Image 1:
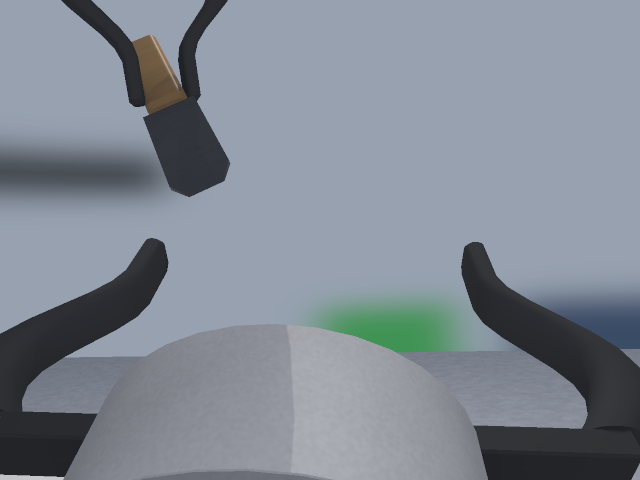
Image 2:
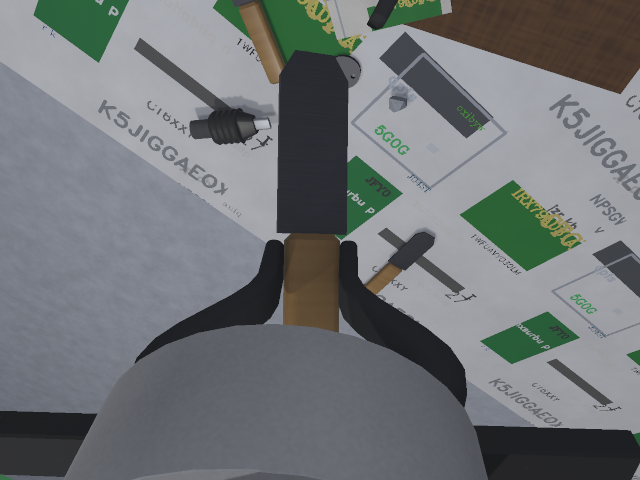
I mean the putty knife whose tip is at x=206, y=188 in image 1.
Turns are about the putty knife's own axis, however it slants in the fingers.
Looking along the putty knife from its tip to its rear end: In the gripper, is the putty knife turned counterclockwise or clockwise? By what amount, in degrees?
22 degrees counterclockwise
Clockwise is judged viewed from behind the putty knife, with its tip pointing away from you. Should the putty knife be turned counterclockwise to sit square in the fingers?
yes
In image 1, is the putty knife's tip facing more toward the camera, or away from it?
toward
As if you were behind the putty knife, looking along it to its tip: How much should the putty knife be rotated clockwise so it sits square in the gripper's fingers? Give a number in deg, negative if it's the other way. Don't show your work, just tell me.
-22
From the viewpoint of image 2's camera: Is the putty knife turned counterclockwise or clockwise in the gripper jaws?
clockwise
